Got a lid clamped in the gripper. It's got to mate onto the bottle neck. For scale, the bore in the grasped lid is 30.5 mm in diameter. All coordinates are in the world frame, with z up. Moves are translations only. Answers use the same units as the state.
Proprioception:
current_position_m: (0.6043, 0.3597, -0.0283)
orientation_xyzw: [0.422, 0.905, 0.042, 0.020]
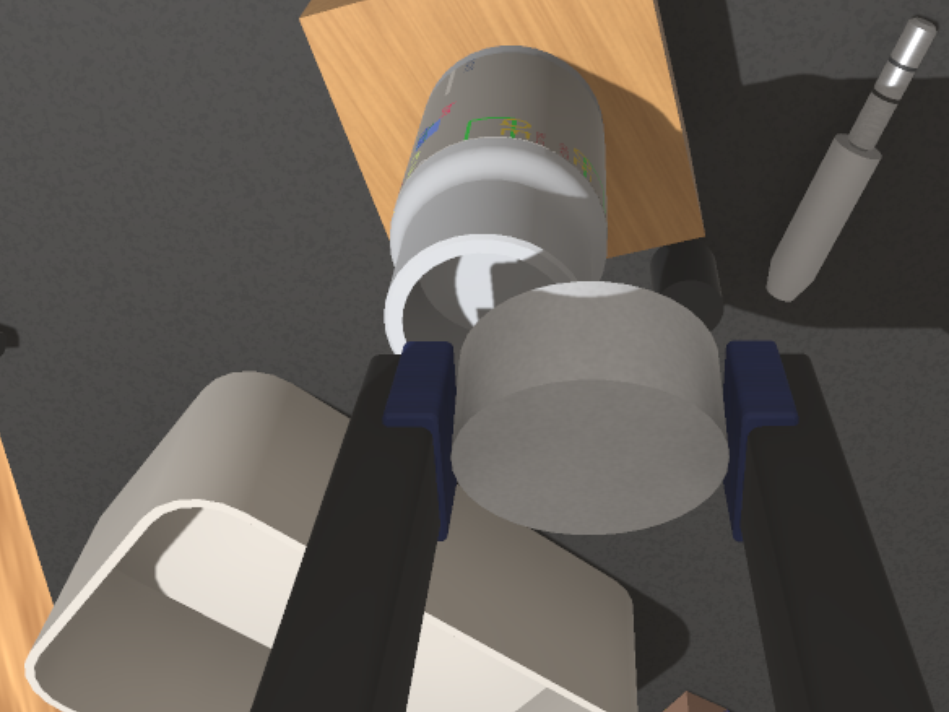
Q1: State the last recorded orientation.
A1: [0.422, 0.905, 0.042, 0.020]
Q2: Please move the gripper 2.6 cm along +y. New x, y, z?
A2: (0.6043, 0.3857, -0.0283)
